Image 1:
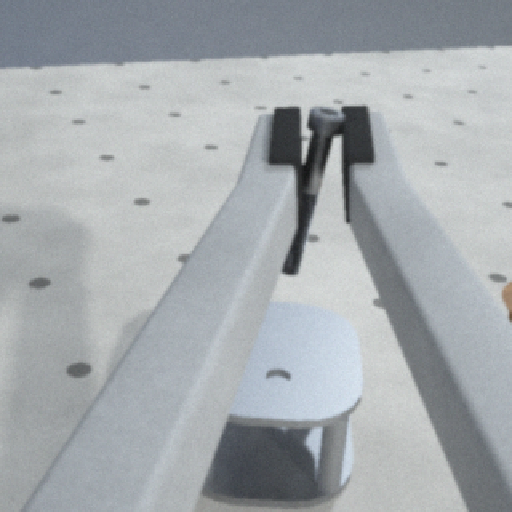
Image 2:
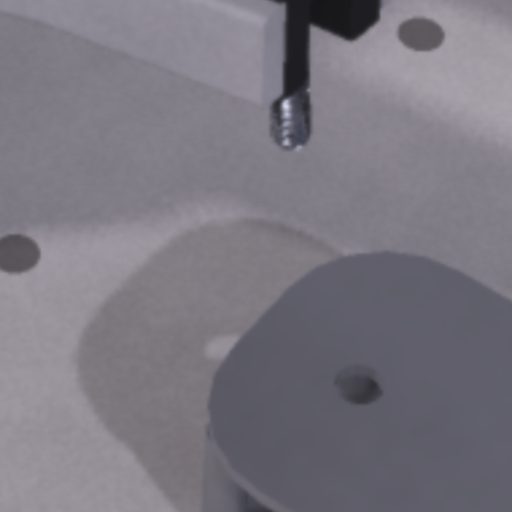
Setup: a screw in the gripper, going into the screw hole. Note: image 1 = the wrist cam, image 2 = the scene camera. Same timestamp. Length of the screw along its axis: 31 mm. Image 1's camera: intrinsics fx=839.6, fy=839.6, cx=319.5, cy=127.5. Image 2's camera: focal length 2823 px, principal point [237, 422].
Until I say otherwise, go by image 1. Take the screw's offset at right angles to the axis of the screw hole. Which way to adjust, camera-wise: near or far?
Far.
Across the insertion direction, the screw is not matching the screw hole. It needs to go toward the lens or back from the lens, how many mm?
Back from the lens, 11.3 mm.
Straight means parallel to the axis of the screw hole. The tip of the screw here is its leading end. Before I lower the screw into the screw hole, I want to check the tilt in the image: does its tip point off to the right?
No
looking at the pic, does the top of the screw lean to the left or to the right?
right
